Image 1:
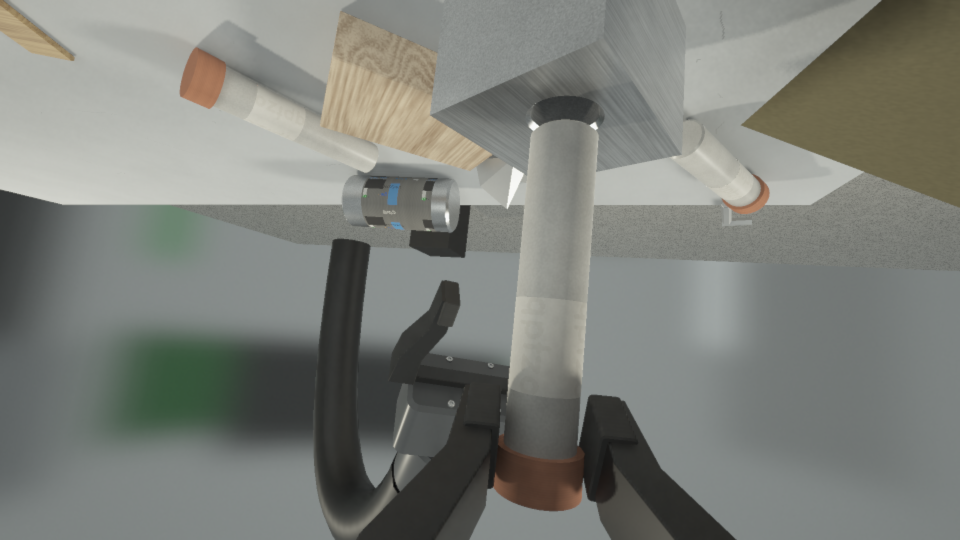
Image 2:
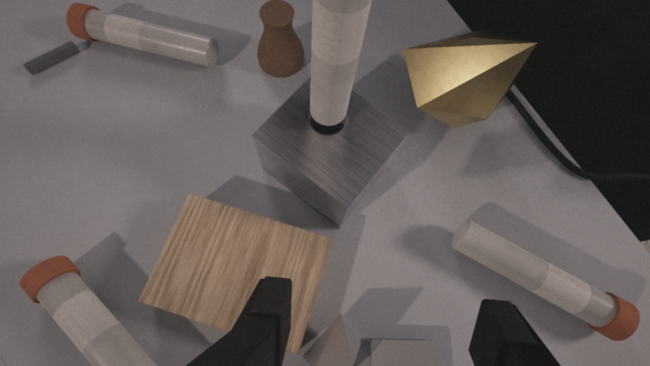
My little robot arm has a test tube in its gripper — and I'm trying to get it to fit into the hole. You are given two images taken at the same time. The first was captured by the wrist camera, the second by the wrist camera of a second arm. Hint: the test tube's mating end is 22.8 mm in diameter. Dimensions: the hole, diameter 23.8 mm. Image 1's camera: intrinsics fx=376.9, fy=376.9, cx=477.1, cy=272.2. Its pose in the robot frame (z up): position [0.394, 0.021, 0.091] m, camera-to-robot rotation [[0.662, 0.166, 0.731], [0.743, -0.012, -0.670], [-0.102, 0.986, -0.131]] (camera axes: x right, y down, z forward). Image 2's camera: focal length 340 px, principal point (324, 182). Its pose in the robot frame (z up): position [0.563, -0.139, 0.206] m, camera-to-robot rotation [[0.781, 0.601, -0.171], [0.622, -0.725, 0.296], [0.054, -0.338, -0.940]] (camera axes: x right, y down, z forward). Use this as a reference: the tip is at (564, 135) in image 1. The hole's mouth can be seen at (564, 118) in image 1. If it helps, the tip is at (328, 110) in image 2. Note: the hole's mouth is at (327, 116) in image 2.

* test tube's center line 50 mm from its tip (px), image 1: (552, 278)
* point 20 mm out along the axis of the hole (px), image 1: (560, 173)
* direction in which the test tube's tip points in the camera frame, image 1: [0.10, -0.99, 0.12]
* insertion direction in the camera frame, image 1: [0.10, -0.99, 0.13]
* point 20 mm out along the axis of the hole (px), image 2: (329, 98)
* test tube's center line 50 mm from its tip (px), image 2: (335, 55)
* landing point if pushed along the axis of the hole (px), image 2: (327, 115)
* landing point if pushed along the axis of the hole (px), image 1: (565, 117)
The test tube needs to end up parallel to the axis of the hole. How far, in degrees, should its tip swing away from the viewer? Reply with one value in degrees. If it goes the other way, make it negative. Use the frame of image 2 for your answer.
-1
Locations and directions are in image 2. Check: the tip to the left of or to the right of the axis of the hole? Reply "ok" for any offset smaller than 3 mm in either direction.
ok
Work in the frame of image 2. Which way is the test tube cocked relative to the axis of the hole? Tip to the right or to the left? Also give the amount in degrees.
0°
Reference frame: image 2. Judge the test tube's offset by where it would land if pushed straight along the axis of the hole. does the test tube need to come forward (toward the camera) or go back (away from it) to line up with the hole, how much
forward, 0.9 mm
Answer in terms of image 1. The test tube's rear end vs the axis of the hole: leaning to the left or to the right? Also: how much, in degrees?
0°
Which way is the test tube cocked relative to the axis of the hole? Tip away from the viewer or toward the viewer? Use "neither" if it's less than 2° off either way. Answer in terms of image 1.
neither
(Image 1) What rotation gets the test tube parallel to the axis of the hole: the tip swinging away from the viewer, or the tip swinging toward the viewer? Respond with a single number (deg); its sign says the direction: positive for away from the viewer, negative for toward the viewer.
1
